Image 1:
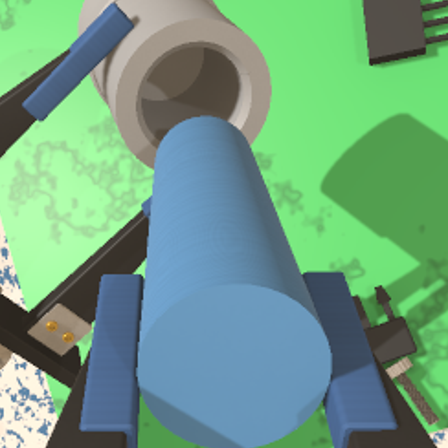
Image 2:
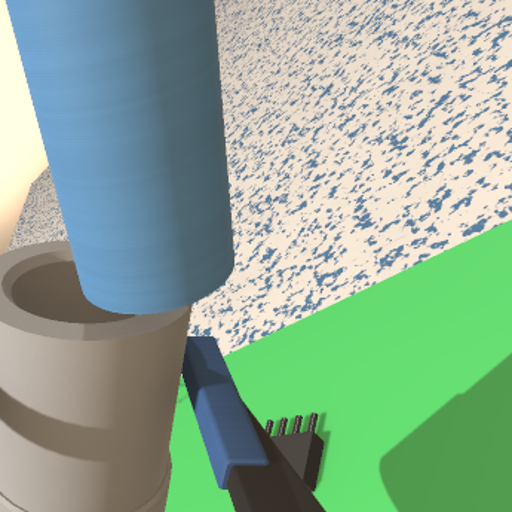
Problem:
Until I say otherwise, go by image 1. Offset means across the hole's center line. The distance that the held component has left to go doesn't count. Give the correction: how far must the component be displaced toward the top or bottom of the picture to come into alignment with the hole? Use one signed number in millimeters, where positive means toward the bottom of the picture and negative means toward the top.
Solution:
-16 mm

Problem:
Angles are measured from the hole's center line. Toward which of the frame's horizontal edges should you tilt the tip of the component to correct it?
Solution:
Toward the top edge

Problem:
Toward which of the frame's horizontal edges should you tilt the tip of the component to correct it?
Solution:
Toward the top edge

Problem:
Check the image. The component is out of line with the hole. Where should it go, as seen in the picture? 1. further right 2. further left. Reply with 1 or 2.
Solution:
2

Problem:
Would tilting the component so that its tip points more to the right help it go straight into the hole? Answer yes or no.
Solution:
no

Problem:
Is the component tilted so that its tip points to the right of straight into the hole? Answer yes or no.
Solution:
yes

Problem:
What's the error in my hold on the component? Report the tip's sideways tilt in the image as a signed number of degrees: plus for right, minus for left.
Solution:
12.8°
